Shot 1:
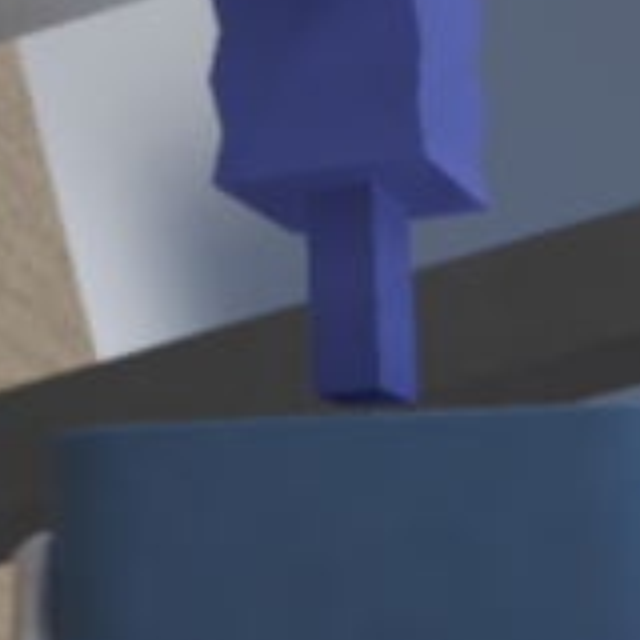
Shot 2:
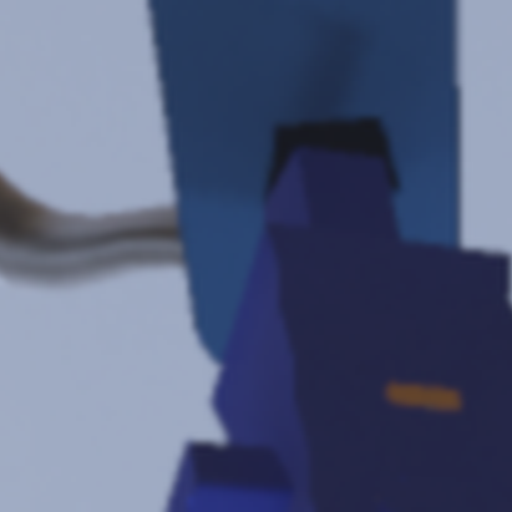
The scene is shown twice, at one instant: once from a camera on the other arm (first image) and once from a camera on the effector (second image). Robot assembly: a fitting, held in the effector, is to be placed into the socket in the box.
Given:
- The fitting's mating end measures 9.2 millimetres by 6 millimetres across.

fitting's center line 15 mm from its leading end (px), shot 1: (355, 213)
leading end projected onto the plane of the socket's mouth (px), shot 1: (363, 426)

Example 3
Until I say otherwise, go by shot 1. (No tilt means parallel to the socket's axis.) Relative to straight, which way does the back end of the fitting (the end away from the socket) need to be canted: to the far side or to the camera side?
Camera side

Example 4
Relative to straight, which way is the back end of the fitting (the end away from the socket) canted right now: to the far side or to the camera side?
Far side
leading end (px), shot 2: (329, 182)
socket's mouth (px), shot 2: (330, 160)
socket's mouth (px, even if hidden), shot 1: (361, 426)
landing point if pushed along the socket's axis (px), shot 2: (327, 162)
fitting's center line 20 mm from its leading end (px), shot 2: (364, 366)
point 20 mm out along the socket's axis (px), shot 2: (350, 342)

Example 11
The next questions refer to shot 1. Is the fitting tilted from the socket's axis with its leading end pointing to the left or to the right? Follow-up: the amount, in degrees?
0 degrees

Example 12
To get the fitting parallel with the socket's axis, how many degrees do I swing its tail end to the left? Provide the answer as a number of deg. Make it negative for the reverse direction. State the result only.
0
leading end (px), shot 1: (362, 398)

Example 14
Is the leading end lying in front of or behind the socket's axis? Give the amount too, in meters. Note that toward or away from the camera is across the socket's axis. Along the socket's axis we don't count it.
0.000 m
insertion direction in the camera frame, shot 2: [-0.08, -0.79, 0.61]

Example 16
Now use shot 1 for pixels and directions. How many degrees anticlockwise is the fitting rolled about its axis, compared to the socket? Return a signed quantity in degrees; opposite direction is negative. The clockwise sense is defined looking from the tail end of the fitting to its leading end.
-18

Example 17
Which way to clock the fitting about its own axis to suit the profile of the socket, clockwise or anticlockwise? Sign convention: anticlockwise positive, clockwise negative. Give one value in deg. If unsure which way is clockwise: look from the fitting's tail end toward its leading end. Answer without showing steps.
18

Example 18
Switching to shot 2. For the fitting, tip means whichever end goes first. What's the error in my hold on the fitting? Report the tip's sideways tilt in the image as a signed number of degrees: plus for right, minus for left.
-3°
